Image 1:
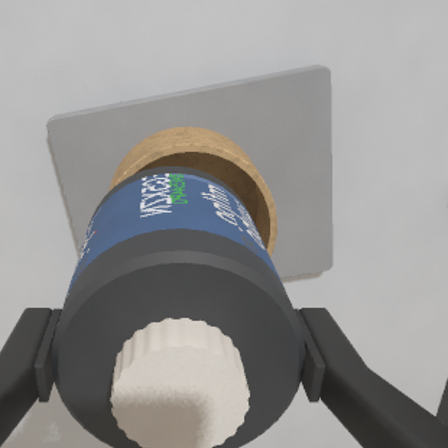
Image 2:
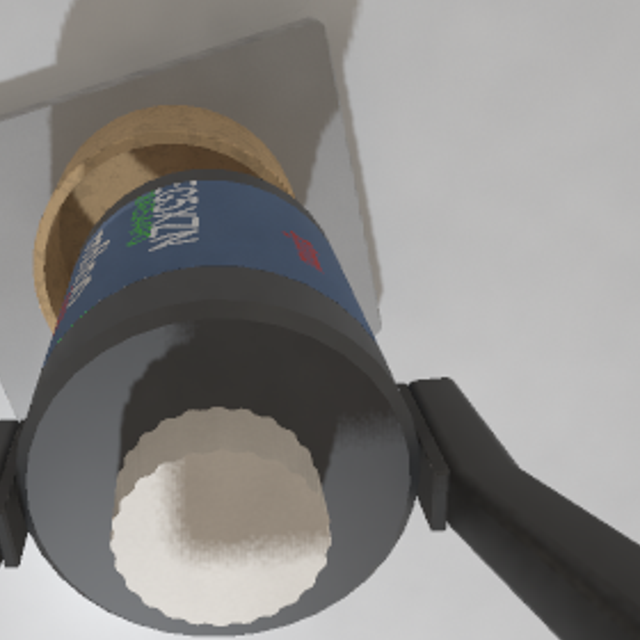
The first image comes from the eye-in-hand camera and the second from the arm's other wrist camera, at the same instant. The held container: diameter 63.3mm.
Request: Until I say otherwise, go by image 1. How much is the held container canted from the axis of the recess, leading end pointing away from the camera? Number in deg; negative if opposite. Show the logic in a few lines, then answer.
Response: If it were straight, the held container would be seen about 22° from end-on
It's seen about 22° from end-on
Its rear end leans 22 - 22 = 0°
=> 0
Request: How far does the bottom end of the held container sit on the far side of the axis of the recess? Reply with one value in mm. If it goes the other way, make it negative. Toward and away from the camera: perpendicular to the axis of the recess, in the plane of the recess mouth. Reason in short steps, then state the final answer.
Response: Image 1: leading end at (170, 250), recess at (189, 234)
Image 2: leading end at (205, 302), recess at (172, 276)
Let g be the gap along the axis, d the offset away from image 1's camera, and s the offset to the right in image 1
s ≈ -7.8 mm
In image 1 it looks 4.4 mm out along the axis: 0.36 g + 0.93 d + 0.05 s = 4.4
In image 2 it looks 5.8 mm out along the axis: 0.34 g - 0.91 d + 0.25 s = 5.8
Solving: g = 18.0 mm, d = -1.8 mm
=> -1.8
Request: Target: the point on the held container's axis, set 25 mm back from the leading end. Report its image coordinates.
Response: (172, 278)
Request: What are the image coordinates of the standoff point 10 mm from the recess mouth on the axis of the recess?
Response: (190, 244)
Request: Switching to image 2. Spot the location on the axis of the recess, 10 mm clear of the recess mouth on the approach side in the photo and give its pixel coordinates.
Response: (172, 290)
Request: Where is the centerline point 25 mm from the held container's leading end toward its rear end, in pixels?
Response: (208, 347)
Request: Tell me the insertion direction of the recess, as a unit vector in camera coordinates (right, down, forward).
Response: [0.00, -0.51, 0.86]
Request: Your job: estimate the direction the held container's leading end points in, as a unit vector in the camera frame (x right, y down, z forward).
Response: [0.00, -0.51, 0.86]
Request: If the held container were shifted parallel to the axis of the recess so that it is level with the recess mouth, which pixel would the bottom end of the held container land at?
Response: (204, 276)
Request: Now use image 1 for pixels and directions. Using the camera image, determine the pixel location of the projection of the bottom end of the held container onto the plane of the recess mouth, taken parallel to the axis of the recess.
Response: (169, 233)
